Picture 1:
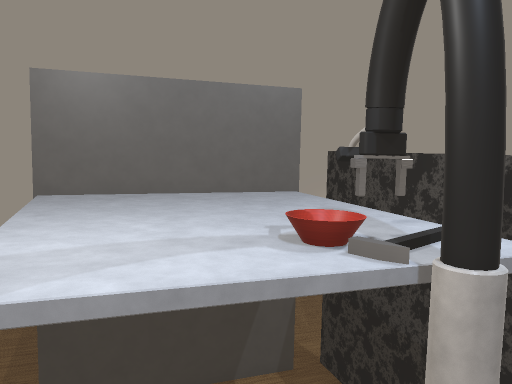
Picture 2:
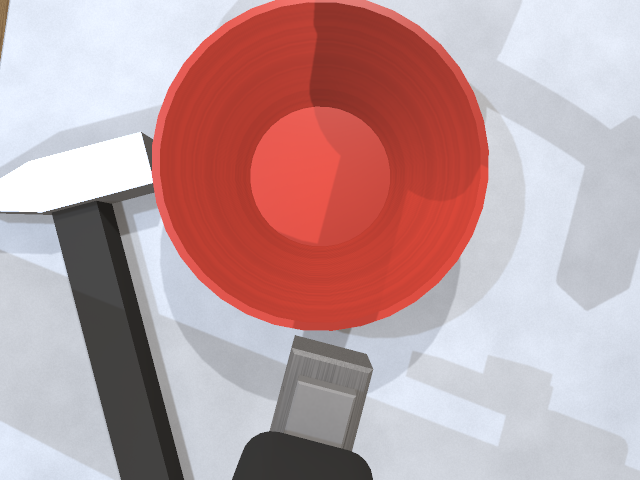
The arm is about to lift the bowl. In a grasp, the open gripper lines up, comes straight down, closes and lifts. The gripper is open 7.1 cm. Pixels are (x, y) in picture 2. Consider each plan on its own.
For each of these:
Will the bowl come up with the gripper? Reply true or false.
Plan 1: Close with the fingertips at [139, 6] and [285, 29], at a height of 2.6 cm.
false
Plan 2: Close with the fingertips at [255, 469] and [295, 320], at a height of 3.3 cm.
false
